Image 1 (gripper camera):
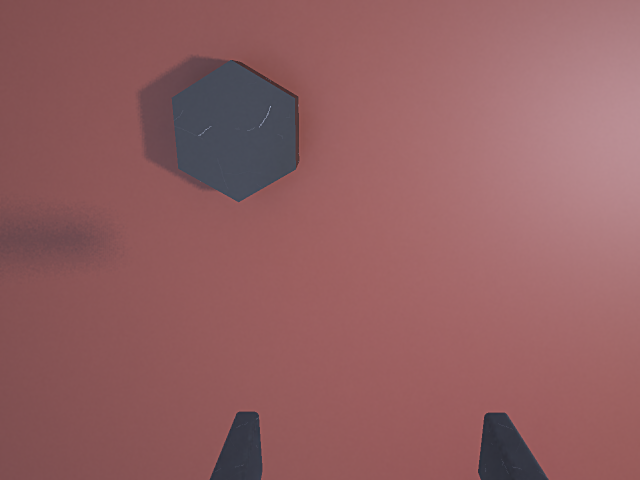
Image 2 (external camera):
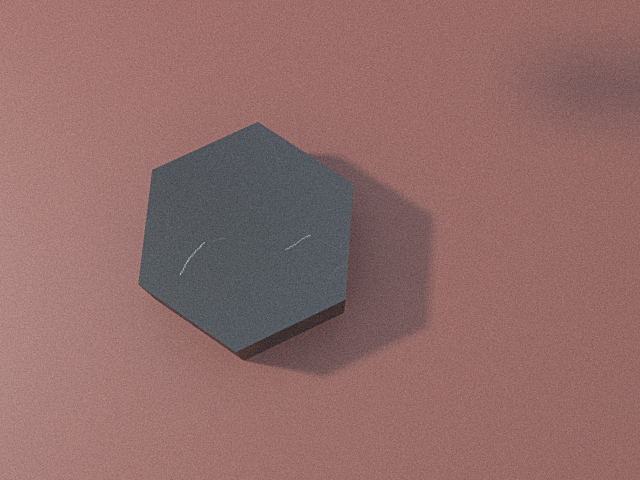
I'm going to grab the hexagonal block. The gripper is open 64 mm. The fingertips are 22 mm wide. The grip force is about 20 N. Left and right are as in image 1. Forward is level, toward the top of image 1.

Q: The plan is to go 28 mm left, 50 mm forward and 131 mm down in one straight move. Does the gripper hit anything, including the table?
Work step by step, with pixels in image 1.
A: Path of the gripper's tip: [370, 444] to [300, 182]
Height above the table: 190 mm to 58 mm
Nothing is in the way.
Answer: No.
